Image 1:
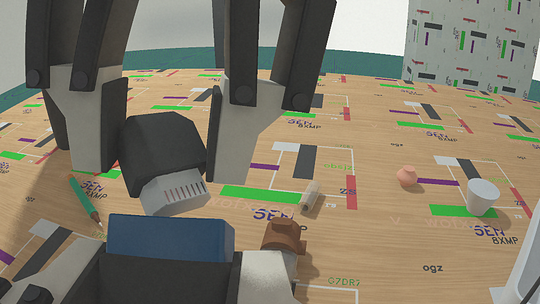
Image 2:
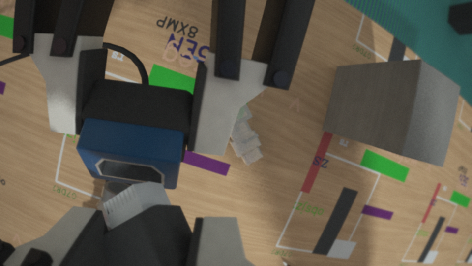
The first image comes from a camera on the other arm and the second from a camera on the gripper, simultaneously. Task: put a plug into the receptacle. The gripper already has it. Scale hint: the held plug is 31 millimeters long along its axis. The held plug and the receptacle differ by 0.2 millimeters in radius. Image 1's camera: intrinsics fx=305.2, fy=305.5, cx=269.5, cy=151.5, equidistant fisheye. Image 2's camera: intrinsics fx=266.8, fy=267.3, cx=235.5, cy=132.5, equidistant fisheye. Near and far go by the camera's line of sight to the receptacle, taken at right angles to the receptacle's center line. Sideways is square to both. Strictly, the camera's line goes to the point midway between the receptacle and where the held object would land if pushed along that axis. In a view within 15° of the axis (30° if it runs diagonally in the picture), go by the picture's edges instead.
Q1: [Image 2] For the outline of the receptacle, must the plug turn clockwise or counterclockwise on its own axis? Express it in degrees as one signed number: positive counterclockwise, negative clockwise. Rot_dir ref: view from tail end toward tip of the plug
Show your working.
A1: Across its tip, its midline runs from [109, 207] to [151, 181]
Matched to the receptacle, that would run from [101, 204] to [157, 185]
So it's rolled about 35° counterclockwise
Answer: -35
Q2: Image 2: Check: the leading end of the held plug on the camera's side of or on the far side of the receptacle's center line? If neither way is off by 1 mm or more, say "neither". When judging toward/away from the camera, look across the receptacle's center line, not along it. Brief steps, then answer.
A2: Image 2: tip at [129, 195], receptacle at [129, 171]
Image 1: tip at [182, 207], receptacle at [175, 222]
Let g be the gap along the axis, d the offset away from image 2's camera, and s the offset to the right in image 2
s ≈ 1.3 mm
In image 2 it looks 7.3 mm out along the axis: 0.93 g + 0.37 d = 7.3
In image 1 it looks 4.6 mm out along the axis: 0.99 g - 0.1 d - 0.05 s = 4.6
Solving: g = 5.3 mm, d = 6.3 mm
Answer: Far side
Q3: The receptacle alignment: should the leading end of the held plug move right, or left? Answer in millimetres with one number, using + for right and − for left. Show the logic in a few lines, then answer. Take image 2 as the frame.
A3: Tip at [129, 195], receptacle at [129, 171]
Gap along the axis ≈ 5.3 mm
Pushed straight in, it lands at [132, 179]
Its miss has a component of 4.0 px right
Scale that way ≈ 3.16 px/mm
Offset = 4.0 / 3.16 = 1.3 mm
Answer: -1.3
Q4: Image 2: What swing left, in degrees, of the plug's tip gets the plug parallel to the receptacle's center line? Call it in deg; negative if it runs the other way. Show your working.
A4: Tip at [129, 195]
20 mm back along its center line: [153, 255]
If it were straight, that would be at [121, 258]
The difference has a component of 31.2 px right
At about 3.37 px/mm, that's 31.2 / 3.37 = 9.3 mm
Its tail end leans asin(9.3 / 20) = 28° that way, so its tip points left
Answer: -28
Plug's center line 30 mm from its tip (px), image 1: [149, 124]
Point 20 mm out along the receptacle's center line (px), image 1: [181, 151]
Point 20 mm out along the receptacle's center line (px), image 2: [119, 237]
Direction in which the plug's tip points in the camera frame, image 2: [-0.45, -0.81, 0.37]
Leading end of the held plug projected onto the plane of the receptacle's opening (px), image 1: [181, 225]
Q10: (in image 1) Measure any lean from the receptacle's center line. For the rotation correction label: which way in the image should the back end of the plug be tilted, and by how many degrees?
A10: Right, 27°
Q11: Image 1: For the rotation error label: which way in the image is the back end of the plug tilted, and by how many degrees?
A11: Left, 27°
